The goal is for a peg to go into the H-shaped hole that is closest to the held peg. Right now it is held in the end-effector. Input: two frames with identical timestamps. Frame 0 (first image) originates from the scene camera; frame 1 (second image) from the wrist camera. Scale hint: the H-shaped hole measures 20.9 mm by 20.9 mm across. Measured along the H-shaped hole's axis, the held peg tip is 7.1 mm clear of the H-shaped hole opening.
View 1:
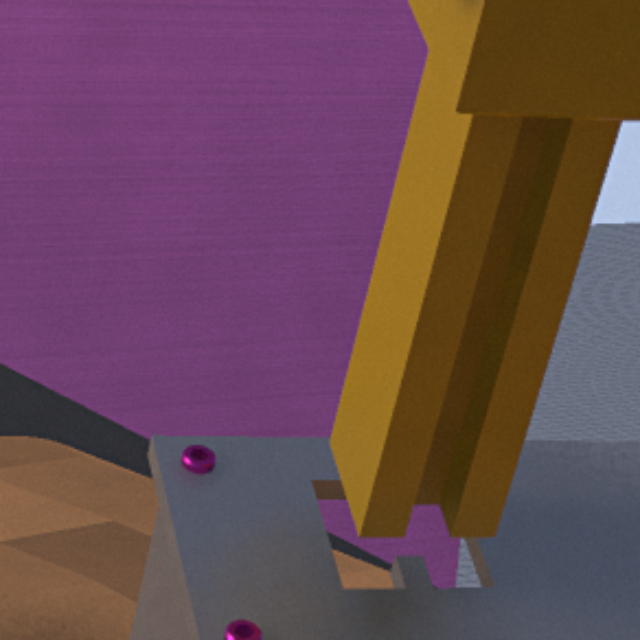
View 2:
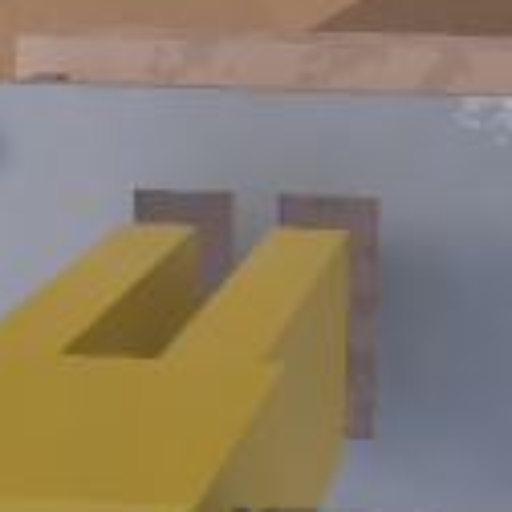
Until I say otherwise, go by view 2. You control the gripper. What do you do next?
It's lined up and straight, so slide it straight in.
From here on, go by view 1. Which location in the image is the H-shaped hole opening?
[401, 533]
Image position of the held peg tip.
[409, 495]
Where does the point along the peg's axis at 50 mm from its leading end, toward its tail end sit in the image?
[494, 190]
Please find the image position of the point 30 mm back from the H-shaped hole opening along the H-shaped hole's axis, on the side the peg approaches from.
[451, 360]
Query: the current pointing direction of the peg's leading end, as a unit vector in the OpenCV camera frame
[-0.20, 0.81, 0.55]
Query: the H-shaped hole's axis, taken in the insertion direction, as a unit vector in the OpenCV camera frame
[-0.21, 0.81, 0.55]
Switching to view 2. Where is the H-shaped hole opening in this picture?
[254, 314]
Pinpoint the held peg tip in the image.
[235, 335]
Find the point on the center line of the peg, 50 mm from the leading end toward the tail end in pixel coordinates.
[115, 493]
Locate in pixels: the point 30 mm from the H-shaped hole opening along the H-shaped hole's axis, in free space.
[198, 391]
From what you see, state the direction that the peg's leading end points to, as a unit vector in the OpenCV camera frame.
[0.09, -0.07, 0.99]
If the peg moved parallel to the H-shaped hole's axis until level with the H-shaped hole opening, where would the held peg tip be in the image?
[247, 318]
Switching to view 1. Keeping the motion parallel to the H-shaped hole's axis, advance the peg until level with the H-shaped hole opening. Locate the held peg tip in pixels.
[398, 535]
